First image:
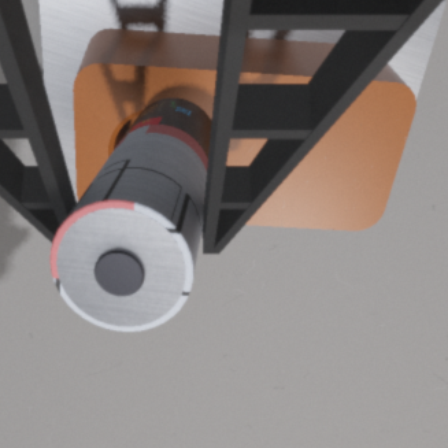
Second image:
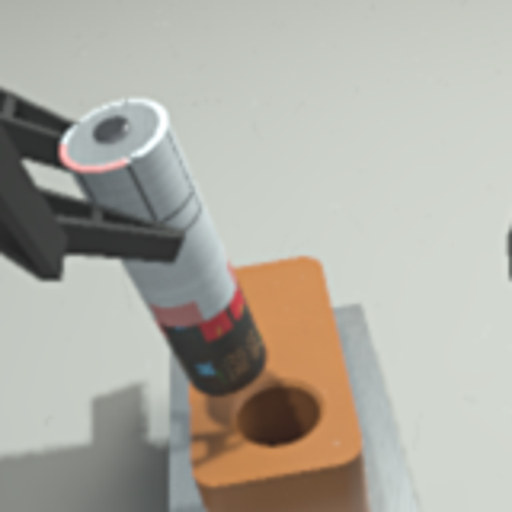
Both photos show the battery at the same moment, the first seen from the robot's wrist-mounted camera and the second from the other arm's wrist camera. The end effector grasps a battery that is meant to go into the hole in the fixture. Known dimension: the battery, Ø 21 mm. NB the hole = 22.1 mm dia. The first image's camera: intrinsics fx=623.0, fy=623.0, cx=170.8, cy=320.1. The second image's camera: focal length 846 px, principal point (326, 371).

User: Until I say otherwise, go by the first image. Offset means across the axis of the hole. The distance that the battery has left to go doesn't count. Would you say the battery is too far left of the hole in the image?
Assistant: No
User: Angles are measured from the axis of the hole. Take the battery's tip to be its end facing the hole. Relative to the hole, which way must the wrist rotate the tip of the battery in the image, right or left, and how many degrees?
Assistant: Left, 6.7 degrees
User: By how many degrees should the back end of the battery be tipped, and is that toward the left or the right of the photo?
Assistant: 6.7°, toward the right.
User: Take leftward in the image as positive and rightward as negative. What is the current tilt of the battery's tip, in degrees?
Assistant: -6.7°
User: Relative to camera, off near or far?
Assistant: Near
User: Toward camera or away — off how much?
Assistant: 9.8 mm toward the camera.
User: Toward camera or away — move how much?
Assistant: 9.8 mm away from the camera.
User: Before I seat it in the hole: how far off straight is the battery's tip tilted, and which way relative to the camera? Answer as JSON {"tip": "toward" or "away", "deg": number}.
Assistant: {"tip": "away", "deg": 7.8}
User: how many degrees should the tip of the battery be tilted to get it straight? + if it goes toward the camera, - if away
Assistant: +7.8°
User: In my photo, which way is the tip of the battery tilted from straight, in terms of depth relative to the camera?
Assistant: Away from the camera
